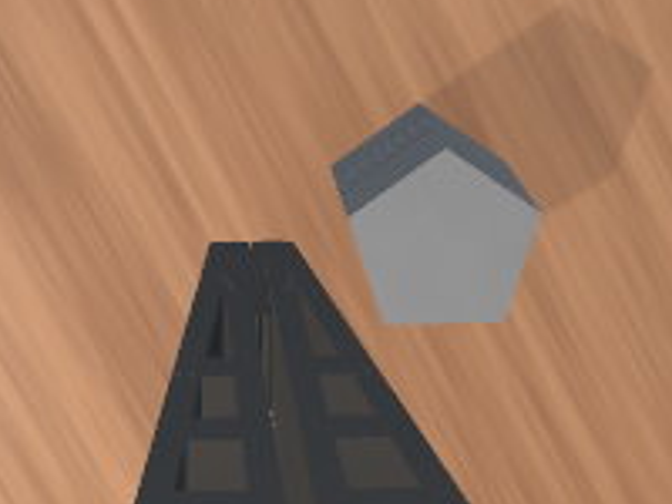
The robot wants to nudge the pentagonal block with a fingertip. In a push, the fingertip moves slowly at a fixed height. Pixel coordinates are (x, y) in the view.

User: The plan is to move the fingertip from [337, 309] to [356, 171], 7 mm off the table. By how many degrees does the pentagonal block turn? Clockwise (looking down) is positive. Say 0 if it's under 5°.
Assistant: 50
